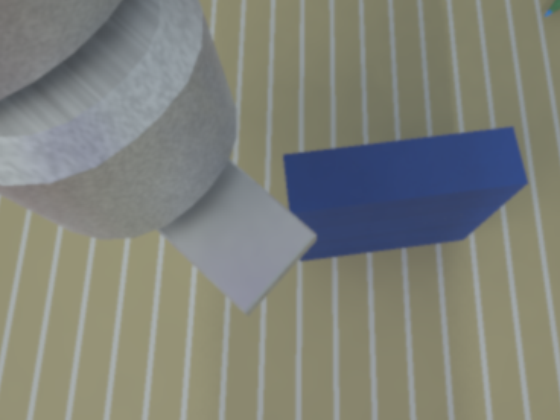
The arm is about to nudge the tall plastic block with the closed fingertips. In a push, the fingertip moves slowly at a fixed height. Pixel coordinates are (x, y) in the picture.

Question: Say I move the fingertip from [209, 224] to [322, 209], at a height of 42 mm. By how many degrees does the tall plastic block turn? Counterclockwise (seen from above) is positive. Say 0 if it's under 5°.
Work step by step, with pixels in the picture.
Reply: In the picture, it goes mostly right.
The center of mass is at [389, 205]. Projected to the push's height, it's at [391, 200].
The push's line passes through the center of mass.
Pushing right, through the center of mass, slides it with almost no turn.
Answer: 0
